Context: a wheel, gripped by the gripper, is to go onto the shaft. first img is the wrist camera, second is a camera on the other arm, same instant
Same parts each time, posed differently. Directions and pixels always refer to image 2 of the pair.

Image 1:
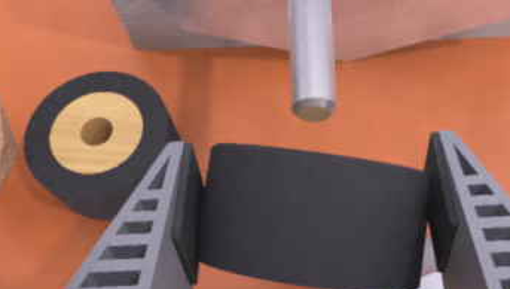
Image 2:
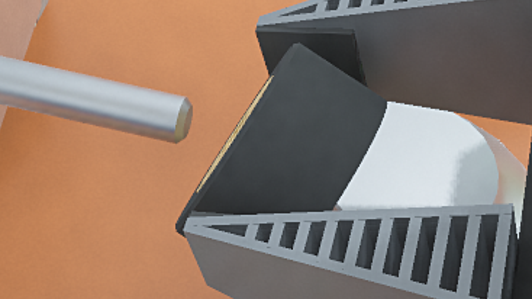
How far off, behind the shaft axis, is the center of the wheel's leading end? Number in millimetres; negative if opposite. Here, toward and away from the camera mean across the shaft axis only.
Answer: 2.3
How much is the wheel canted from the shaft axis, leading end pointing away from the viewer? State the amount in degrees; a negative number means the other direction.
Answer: -11
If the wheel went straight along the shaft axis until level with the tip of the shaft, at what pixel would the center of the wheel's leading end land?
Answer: (190, 123)
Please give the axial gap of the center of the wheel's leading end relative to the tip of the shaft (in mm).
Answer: 8.7

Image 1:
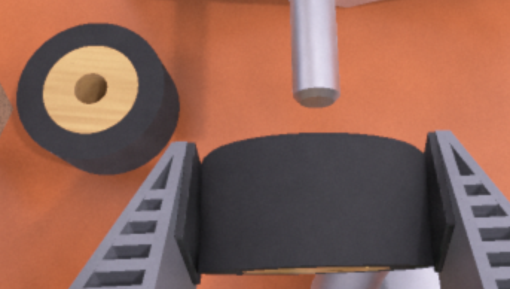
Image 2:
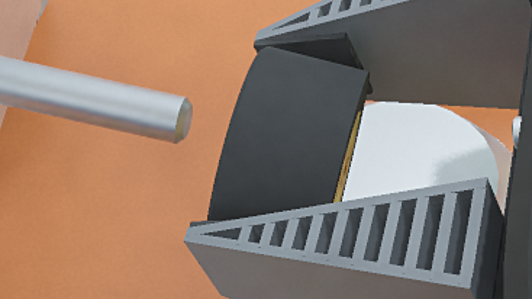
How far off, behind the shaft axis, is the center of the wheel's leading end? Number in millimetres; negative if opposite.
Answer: 3.4
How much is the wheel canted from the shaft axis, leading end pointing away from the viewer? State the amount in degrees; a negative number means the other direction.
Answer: -1
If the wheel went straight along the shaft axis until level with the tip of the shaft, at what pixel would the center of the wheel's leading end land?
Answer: (187, 141)
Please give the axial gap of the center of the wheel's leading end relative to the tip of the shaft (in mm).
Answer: 9.7

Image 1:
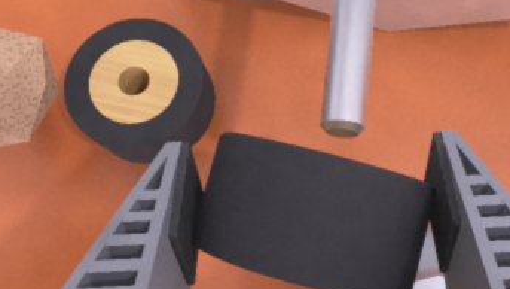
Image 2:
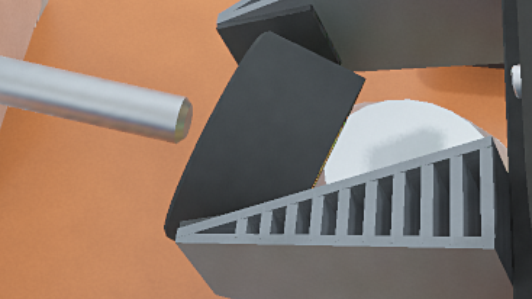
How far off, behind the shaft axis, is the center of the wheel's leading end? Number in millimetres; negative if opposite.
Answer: -2.7
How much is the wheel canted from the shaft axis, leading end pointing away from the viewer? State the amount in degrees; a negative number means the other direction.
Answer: -3
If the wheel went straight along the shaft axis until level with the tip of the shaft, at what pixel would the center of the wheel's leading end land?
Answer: (184, 124)
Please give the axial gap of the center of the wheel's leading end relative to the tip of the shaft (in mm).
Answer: 6.0
